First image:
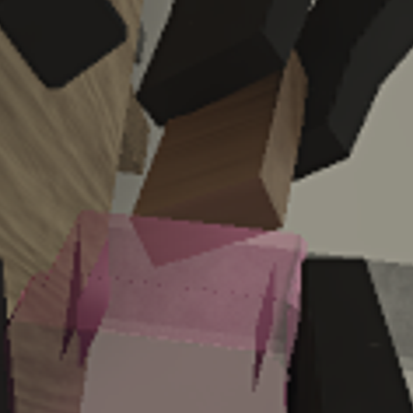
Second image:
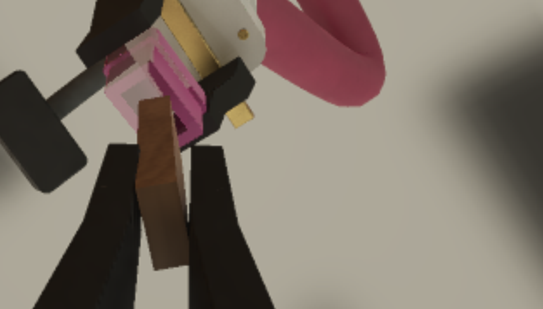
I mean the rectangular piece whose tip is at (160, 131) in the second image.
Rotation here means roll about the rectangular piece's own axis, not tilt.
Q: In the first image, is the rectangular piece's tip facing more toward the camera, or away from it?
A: Toward
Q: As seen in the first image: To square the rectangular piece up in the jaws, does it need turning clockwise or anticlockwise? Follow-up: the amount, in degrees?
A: 11 deg anticlockwise
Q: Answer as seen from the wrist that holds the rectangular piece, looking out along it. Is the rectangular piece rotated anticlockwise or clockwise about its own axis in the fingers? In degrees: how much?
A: 11 deg anticlockwise
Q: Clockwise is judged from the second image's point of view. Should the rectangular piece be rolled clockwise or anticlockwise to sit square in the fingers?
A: Clockwise
